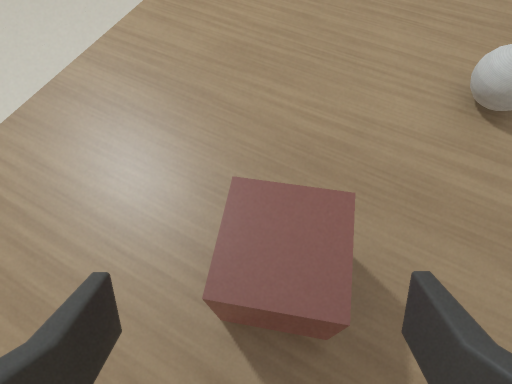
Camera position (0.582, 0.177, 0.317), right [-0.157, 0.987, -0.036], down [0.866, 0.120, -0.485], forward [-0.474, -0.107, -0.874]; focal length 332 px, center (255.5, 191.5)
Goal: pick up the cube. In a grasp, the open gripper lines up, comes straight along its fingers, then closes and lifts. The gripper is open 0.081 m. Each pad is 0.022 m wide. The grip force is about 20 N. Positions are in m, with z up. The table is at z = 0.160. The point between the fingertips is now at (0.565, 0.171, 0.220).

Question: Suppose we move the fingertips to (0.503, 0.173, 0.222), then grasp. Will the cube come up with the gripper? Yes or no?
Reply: No

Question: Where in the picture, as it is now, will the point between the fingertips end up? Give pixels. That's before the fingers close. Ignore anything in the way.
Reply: (289, 128)

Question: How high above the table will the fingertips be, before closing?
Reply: 0.062 m

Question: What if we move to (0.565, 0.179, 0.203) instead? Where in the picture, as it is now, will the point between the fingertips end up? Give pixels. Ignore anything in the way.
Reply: (283, 318)

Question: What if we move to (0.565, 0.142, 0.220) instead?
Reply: (157, 287)

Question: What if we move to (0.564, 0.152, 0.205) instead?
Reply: (203, 301)

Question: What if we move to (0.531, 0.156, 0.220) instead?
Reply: (228, 191)

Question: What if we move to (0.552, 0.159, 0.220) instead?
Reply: (223, 254)

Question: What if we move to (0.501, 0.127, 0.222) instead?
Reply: (169, 113)

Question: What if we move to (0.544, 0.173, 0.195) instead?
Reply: (273, 260)
